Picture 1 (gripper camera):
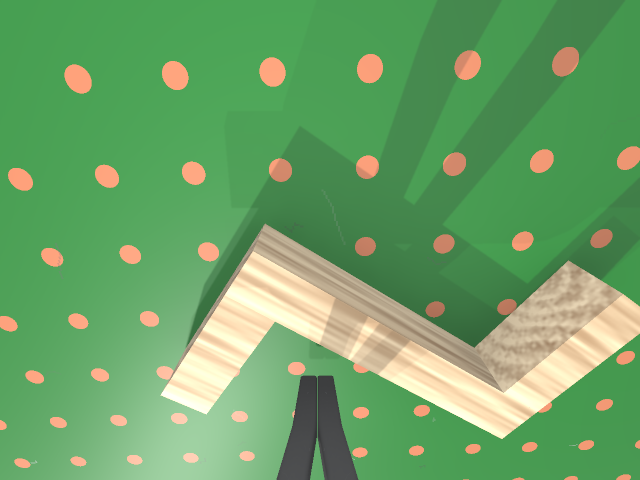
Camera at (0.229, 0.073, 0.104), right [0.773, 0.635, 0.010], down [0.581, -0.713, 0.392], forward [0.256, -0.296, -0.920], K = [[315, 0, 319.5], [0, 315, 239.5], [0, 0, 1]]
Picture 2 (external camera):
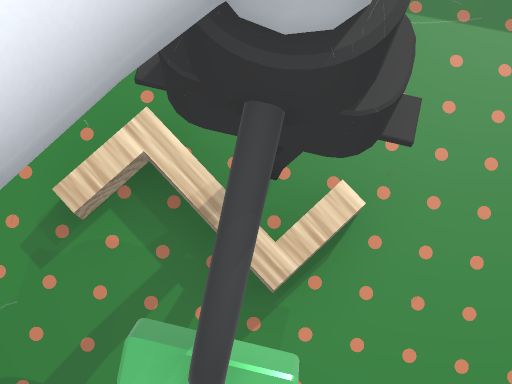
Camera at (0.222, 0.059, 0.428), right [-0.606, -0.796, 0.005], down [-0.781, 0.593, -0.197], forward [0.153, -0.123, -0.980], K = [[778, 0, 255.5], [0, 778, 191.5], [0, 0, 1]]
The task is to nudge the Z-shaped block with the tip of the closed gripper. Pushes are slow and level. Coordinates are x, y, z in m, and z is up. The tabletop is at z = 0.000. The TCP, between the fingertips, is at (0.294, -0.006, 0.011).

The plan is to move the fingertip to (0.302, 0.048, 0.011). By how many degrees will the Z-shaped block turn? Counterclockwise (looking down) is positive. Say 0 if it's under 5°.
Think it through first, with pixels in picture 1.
The push goes from (317, 383) to (429, 307).
In picture 1, it goes mostly right.
The center of mass is at (389, 336).
The push's line passes through the center of mass.
Pushing right, through the center of mass, slides it with almost no turn.
Answer: 0

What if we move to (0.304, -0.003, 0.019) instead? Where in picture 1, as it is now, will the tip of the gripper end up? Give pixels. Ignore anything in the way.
(343, 409)

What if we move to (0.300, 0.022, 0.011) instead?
(375, 348)
